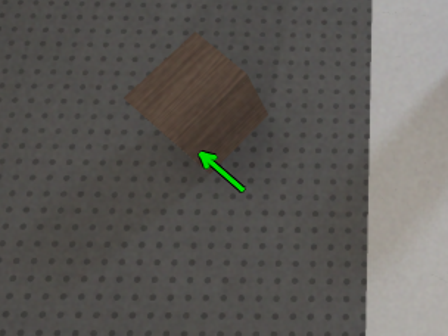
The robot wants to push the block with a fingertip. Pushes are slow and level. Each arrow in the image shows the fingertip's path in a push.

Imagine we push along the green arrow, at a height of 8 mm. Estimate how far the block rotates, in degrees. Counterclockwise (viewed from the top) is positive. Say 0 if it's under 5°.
-17
